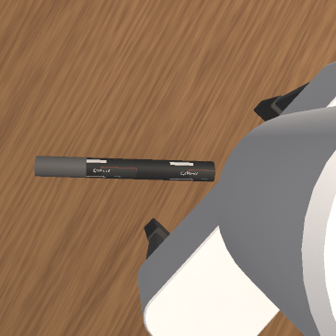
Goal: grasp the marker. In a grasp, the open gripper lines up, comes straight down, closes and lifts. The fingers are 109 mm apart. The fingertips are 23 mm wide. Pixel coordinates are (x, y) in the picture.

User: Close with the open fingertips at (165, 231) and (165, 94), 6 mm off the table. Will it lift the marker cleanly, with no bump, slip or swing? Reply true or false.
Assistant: true
